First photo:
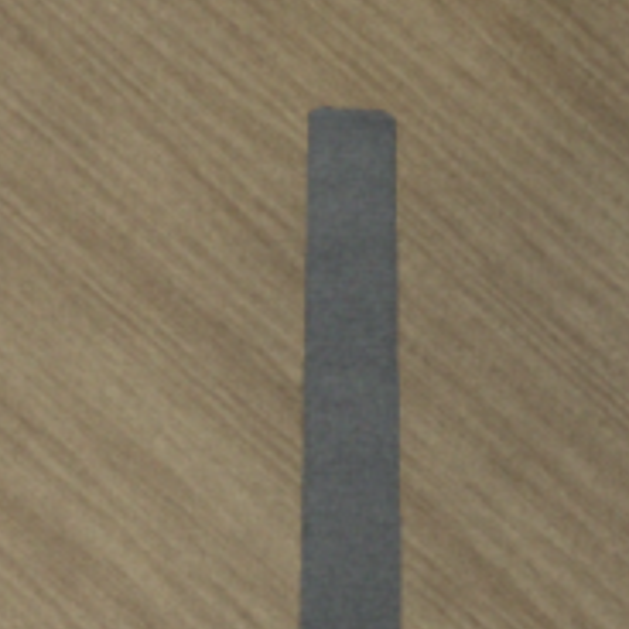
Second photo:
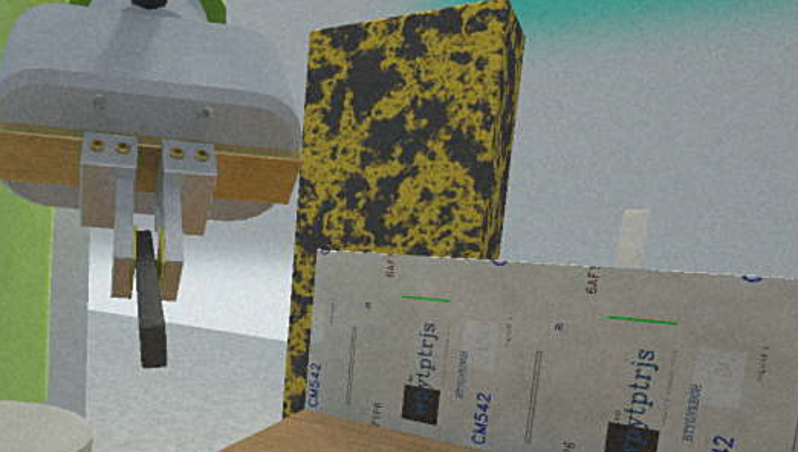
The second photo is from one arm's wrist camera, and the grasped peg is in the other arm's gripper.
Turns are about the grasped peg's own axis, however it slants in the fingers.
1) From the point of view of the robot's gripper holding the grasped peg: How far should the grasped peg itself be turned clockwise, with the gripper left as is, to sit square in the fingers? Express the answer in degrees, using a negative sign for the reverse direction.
-8
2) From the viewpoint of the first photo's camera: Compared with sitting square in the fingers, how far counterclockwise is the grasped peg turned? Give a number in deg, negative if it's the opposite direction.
-8
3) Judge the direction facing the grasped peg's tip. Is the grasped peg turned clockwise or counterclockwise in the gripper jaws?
Counterclockwise
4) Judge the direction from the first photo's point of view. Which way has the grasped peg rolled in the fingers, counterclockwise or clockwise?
Clockwise
